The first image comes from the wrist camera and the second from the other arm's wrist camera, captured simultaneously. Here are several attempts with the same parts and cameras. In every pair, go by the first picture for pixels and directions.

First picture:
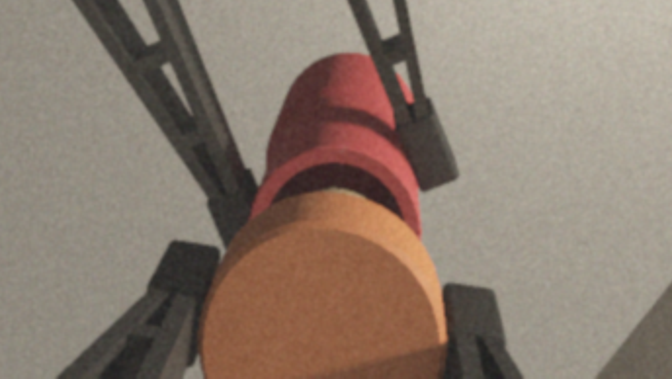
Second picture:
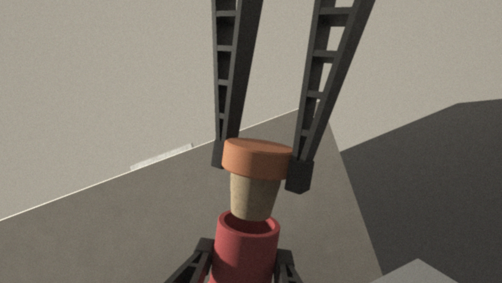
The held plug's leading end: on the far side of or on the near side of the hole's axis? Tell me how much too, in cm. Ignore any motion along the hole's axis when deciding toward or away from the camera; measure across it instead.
Far side, 0.02 cm
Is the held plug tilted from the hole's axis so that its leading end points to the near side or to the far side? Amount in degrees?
0°
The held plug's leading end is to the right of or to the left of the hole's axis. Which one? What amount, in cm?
Right, 0.01 cm
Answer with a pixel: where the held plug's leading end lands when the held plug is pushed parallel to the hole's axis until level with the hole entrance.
(335, 234)
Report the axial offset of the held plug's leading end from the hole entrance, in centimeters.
0.52 cm

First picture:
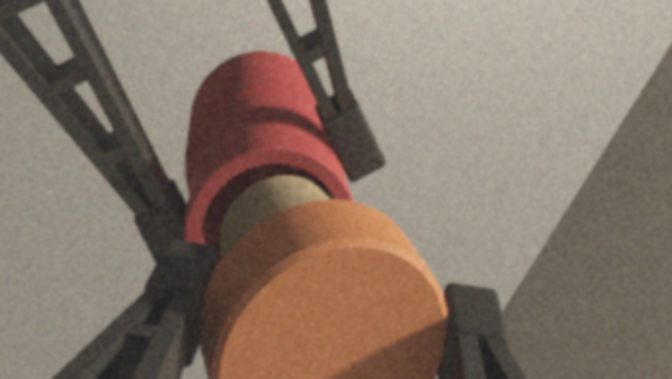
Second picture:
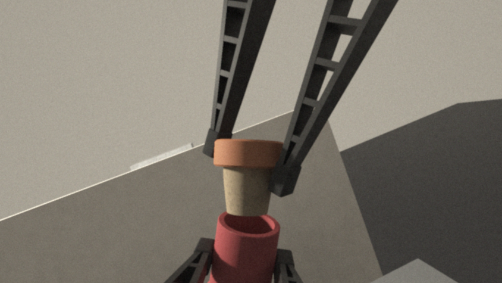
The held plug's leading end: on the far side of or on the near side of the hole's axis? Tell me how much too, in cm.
Near side, 0.34 cm
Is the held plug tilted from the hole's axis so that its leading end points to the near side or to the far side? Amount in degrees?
Near side, 10°
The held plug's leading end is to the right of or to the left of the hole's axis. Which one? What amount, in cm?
Right, 0.09 cm
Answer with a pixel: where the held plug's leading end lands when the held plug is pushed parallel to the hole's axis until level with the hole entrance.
(275, 216)
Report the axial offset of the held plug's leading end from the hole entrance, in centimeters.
0.63 cm

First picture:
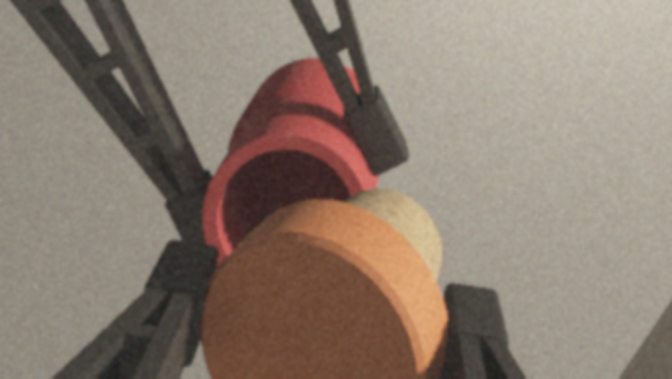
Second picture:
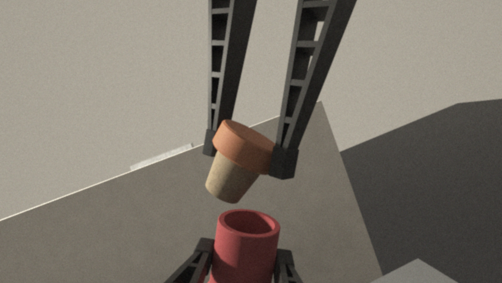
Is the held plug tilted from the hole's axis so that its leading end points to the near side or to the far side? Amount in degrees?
Near side, 10°
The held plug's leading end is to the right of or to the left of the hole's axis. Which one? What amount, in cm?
Right, 2.02 cm
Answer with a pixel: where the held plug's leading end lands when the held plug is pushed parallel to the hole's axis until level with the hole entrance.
(386, 224)
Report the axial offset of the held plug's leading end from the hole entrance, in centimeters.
1.08 cm
